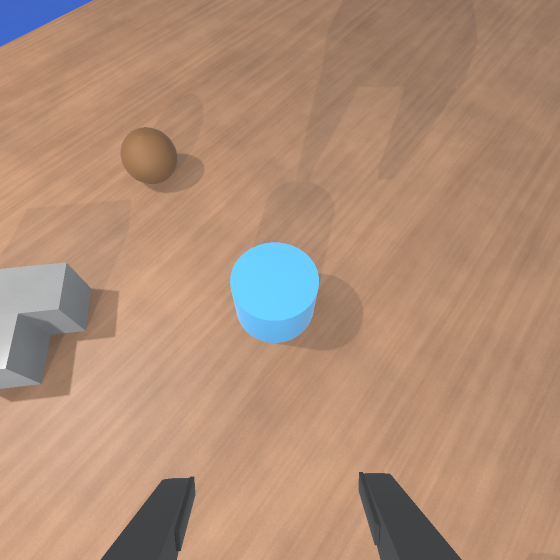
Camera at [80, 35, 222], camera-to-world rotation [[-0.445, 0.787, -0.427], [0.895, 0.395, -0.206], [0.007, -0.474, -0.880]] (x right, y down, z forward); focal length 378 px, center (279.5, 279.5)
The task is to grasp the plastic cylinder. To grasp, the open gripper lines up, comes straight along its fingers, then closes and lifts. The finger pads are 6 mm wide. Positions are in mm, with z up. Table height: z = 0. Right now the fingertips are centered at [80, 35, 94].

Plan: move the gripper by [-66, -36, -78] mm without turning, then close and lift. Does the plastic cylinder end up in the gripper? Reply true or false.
false

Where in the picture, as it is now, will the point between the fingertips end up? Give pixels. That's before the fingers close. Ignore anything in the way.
[271, 335]

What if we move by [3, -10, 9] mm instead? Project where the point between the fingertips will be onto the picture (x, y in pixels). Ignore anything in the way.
[238, 477]

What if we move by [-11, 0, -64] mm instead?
[287, 459]

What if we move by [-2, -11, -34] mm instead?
[255, 464]

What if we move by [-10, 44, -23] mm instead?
[405, 518]

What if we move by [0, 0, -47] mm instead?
[277, 483]
